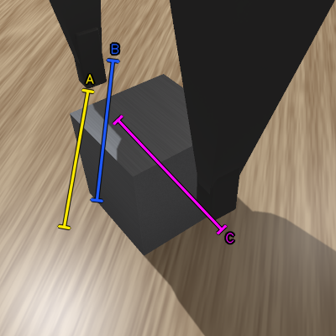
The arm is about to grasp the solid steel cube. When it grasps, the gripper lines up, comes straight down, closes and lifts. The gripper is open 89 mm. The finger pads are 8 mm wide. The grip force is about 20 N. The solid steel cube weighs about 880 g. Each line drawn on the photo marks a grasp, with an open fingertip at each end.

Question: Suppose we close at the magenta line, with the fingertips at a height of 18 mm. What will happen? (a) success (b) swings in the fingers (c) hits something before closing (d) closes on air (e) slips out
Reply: a
